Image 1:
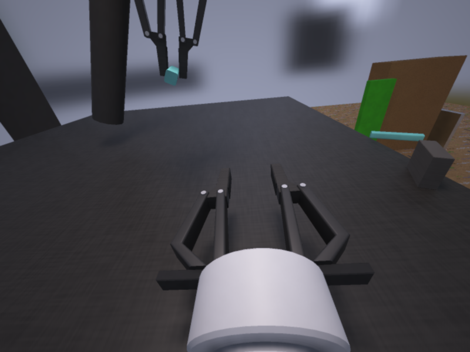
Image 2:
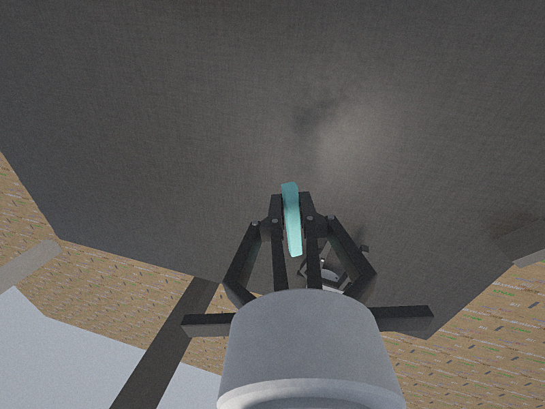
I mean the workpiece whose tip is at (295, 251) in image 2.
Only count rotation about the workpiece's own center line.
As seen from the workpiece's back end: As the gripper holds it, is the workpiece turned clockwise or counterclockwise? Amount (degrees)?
Counterclockwise, 15°
